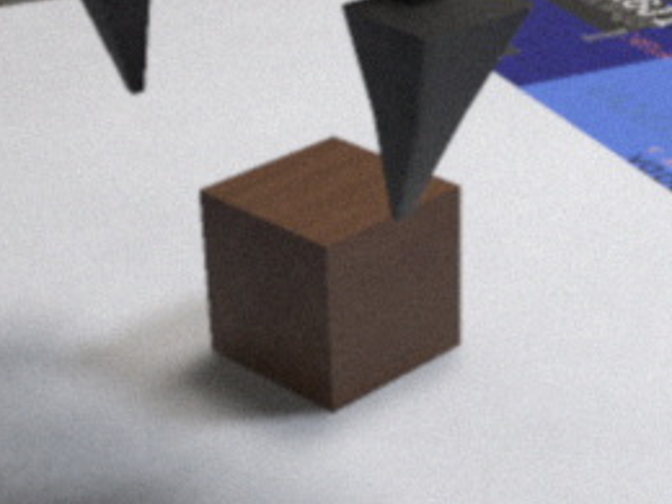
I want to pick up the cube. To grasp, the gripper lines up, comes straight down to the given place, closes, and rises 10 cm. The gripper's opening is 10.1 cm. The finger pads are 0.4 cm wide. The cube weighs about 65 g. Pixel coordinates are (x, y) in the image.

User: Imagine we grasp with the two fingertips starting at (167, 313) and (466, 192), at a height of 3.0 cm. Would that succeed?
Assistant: Yes.
